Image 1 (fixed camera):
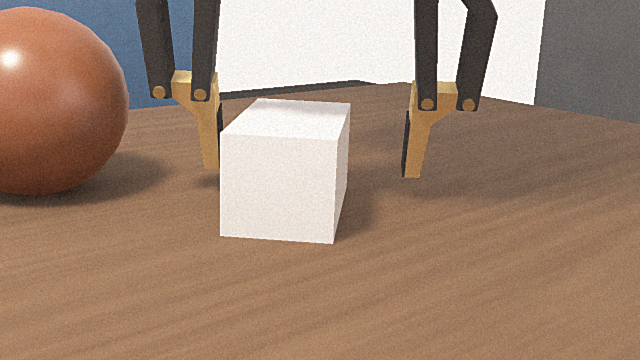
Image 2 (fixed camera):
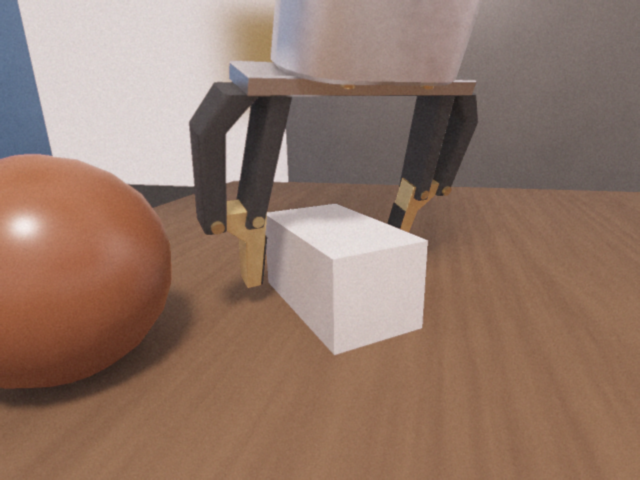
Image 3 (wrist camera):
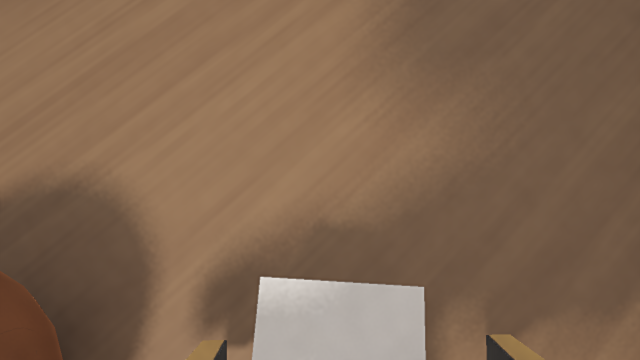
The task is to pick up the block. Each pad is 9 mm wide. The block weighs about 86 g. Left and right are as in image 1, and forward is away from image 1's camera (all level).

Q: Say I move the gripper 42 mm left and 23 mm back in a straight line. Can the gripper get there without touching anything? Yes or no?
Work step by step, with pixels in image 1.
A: Path of the gripper's tip: [312, 166] to [198, 178]
Height above the table: 12 mm to 12 mm
After 16 mm, a finger hits the ball at [113, 84].
Answer: No
